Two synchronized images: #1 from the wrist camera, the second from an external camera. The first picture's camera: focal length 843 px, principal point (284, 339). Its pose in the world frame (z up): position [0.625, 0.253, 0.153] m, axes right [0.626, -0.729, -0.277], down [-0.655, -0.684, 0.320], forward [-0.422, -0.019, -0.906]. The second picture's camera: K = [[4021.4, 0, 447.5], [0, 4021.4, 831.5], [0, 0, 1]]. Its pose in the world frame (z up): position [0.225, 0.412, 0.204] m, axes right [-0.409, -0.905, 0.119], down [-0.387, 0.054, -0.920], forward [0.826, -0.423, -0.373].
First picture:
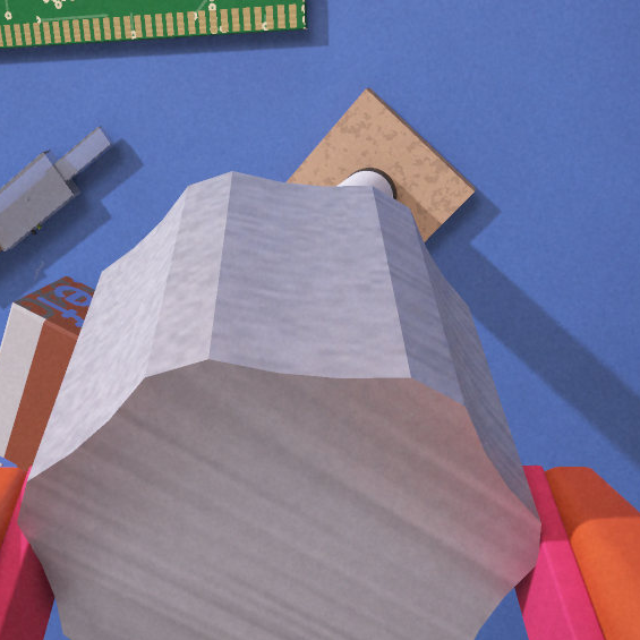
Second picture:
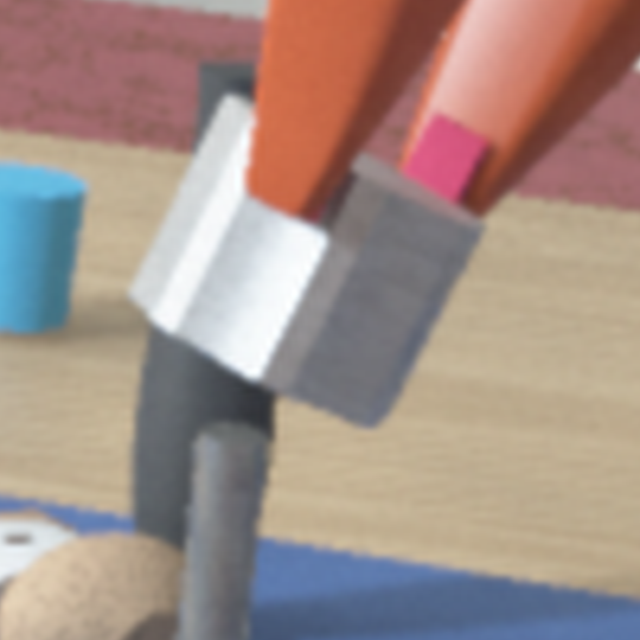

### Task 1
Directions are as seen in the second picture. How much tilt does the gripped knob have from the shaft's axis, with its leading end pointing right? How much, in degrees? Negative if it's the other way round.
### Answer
-21
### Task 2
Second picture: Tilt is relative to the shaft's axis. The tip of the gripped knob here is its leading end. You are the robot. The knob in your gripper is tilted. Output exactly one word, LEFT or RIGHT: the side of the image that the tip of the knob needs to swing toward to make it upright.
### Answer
RIGHT
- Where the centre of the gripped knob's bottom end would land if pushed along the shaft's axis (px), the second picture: (253, 415)
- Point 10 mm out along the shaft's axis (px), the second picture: (243, 340)
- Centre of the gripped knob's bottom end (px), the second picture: (258, 362)
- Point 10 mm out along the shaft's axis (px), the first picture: (173, 369)
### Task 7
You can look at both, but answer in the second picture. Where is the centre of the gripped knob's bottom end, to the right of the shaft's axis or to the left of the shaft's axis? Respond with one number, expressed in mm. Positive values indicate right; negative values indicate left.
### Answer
1.8
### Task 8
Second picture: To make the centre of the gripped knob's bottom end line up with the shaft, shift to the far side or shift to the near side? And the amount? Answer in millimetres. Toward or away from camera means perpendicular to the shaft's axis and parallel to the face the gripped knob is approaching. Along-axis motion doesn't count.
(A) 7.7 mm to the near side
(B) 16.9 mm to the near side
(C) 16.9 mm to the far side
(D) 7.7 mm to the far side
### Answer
A
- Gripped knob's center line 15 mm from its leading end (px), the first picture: (279, 468)
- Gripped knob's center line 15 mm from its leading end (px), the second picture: (324, 233)
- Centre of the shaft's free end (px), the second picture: (233, 434)
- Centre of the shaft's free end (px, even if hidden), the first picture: (216, 330)
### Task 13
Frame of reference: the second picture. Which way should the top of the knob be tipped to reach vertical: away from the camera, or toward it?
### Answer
toward
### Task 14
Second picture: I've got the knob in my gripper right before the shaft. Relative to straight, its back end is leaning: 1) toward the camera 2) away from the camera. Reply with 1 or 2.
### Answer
2
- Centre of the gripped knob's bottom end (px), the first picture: (280, 340)
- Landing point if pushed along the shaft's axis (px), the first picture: (299, 319)
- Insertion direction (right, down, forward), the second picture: [-0.12, 0.92, 0.37]
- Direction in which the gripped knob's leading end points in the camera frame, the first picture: [0.00, -0.57, 0.82]
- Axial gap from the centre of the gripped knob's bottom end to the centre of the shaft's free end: 5.7 mm
